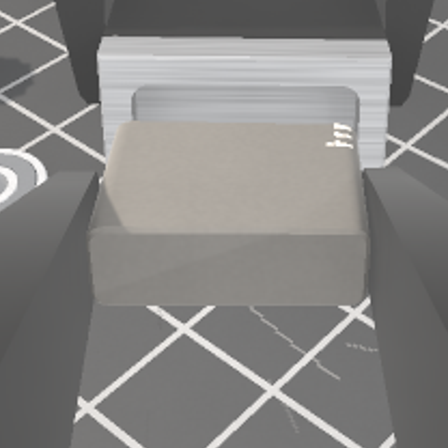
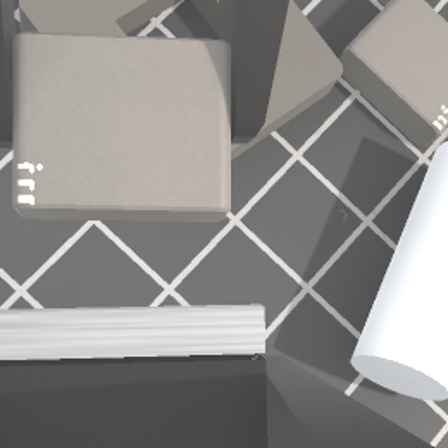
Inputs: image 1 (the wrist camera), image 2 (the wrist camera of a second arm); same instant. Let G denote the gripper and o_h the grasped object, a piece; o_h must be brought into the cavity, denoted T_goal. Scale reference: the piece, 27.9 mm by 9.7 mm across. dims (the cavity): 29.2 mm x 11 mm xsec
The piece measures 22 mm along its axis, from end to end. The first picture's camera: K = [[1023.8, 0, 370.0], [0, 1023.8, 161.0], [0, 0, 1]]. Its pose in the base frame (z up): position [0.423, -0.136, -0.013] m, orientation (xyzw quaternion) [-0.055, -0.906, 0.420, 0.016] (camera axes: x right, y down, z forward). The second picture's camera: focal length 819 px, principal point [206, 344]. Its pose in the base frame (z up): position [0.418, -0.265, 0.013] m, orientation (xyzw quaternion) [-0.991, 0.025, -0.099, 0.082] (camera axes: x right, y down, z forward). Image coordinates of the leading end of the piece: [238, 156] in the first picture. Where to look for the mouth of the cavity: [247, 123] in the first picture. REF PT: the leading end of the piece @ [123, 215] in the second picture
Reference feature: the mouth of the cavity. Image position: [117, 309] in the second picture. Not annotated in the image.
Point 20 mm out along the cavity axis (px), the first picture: [246, 206]
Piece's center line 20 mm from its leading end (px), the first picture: [230, 257]
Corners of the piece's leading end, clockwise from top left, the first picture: [119, 122], [353, 126], [350, 189], [124, 187]
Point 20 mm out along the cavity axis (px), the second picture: [114, 160]
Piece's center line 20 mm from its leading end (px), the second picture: [123, 64]
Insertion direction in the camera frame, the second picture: [0.02, 1.00, 0.01]
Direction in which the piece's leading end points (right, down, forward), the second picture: [0.00, 1.00, -0.01]
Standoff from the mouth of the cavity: 1.24 cm
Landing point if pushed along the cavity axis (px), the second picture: [125, 308]
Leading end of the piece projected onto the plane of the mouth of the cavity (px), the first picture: [239, 109]
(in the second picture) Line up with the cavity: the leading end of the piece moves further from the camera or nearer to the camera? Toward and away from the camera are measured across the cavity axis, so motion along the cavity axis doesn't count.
Further
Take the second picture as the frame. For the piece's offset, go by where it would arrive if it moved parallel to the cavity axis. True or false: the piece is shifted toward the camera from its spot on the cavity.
True
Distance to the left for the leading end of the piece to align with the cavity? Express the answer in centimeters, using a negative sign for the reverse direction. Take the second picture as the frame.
0.10
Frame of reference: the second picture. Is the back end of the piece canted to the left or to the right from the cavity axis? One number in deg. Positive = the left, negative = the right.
-1
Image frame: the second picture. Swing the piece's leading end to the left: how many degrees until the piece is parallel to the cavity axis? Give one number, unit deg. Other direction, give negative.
-1
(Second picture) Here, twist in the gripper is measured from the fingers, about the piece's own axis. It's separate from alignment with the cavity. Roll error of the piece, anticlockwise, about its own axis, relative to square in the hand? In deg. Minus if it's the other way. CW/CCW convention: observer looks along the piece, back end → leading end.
0
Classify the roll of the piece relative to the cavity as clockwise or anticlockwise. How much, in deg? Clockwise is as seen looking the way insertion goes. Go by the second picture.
0°
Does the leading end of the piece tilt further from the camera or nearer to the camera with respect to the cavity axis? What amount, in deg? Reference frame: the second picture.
Nearer, 1°
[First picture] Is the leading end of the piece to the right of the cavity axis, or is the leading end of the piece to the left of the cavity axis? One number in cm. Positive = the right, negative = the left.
-0.11
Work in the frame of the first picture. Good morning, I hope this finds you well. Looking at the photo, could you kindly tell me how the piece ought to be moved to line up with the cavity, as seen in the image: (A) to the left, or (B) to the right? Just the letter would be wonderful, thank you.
B
